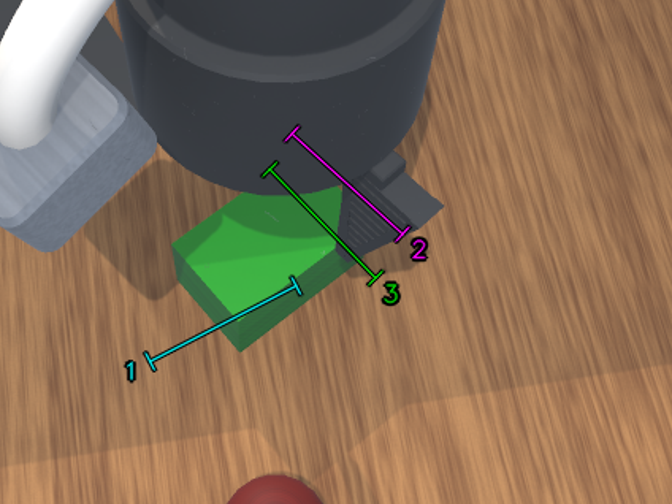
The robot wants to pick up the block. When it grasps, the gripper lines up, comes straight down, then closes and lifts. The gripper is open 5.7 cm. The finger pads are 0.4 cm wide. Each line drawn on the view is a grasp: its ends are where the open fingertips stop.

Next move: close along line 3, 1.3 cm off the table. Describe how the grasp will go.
It's held firmly, and lifts cleanly.
